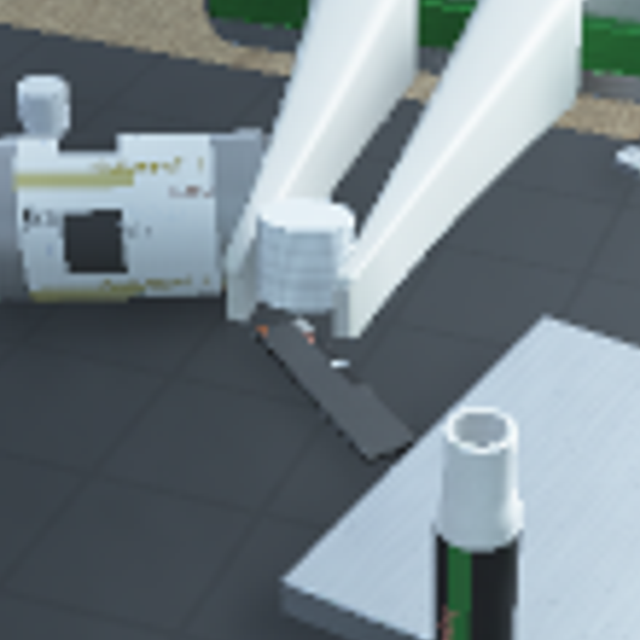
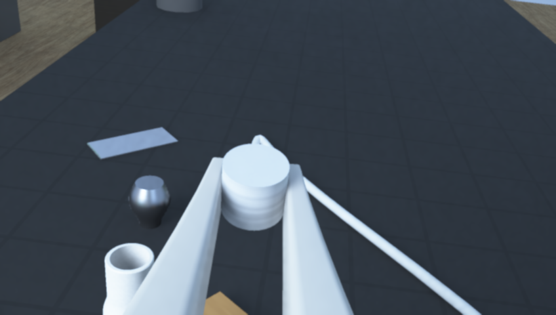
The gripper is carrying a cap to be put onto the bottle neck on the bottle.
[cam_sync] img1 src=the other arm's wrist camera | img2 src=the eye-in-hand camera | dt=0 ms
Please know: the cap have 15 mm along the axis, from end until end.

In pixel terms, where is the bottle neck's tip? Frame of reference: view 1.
[480, 429]
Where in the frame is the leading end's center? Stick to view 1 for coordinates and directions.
[304, 295]
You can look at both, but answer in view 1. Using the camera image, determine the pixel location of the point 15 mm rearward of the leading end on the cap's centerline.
[305, 215]
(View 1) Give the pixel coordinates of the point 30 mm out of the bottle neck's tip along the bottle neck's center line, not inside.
[485, 291]
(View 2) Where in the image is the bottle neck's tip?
[129, 257]
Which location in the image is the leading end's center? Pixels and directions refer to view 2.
[252, 208]
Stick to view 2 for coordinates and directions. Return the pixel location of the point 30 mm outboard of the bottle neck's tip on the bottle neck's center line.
[125, 166]
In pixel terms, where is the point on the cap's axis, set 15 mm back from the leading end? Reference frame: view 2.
[256, 165]
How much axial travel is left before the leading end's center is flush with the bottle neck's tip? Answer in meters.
0.0218 m
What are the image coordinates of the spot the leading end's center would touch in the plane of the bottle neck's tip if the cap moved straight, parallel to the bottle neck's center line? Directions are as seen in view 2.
[247, 271]
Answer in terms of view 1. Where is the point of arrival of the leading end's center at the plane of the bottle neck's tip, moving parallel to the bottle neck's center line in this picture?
[309, 393]
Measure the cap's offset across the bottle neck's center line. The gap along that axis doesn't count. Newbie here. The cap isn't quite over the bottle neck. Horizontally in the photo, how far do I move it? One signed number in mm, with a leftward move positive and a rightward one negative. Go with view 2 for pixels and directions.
+33.3 mm
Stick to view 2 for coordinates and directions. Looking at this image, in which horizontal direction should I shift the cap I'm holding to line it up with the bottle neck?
To the left.
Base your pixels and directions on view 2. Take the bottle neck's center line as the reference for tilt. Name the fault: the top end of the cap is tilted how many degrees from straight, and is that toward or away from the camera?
11 degrees toward the camera
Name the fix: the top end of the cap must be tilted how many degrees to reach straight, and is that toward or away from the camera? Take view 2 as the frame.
11 degrees away from the camera
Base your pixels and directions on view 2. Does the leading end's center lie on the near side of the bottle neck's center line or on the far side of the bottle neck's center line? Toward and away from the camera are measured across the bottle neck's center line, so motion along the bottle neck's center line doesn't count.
Near side
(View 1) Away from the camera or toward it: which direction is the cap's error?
Away from the camera.
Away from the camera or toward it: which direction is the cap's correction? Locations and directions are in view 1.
Toward the camera.
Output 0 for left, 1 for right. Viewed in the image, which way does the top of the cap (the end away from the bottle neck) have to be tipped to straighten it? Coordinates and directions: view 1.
0
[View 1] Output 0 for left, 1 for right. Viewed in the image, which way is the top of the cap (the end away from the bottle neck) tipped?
1
